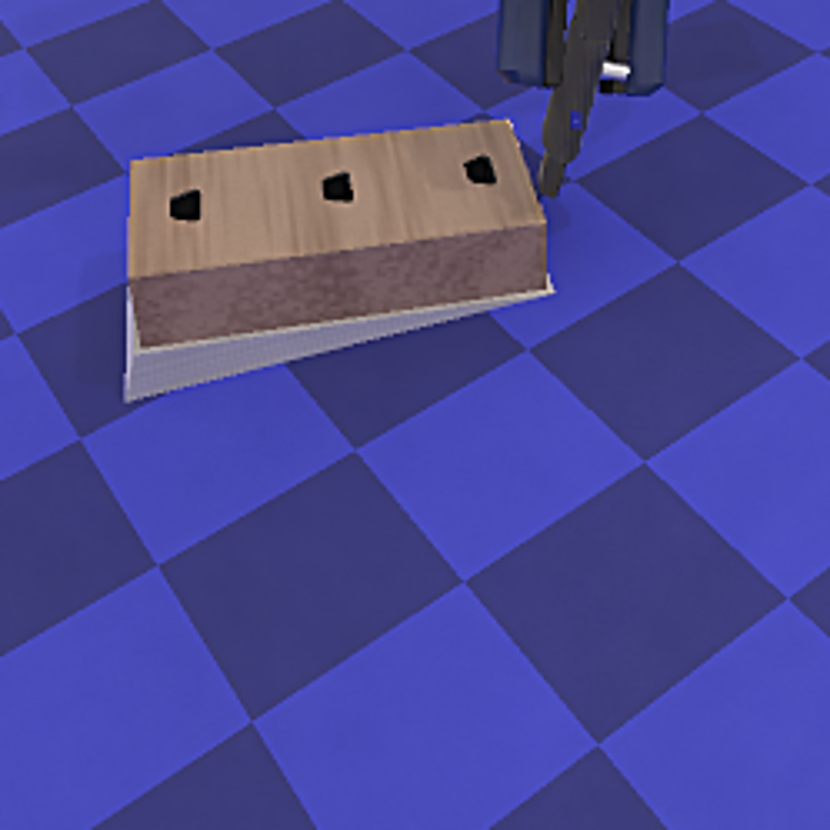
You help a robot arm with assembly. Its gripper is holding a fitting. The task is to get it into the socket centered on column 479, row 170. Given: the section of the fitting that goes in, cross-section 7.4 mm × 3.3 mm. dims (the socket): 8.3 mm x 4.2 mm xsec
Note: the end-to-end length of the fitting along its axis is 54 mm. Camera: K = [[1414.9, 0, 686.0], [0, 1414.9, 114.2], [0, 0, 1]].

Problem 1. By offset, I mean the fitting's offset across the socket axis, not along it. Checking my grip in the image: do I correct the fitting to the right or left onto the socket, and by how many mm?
Left, 11.4 mm
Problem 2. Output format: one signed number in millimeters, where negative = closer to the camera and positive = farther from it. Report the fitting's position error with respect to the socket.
-6.6
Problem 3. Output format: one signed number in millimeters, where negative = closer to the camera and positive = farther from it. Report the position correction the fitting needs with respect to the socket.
6.6
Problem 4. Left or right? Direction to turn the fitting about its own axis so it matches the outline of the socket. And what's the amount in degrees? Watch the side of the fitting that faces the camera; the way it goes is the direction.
Can't tell exactly from this view: somewhere between 13° left and 18° right. I'd look again from closer, or from another side.
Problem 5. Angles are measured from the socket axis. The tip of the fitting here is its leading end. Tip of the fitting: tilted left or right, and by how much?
Left by 12°
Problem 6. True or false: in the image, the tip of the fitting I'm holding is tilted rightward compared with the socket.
False
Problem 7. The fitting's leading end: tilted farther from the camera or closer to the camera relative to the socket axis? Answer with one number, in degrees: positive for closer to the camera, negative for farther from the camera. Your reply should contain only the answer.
3
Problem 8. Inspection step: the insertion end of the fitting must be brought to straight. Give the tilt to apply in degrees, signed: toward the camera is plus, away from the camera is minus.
-3°
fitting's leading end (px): (547,186)
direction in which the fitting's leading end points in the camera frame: [-0.28, 0.84, 0.47]
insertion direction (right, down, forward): [-0.07, 0.84, 0.55]
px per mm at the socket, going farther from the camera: 3.4
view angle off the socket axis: 54°
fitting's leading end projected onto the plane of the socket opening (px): (547,193)
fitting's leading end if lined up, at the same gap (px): (479,163)
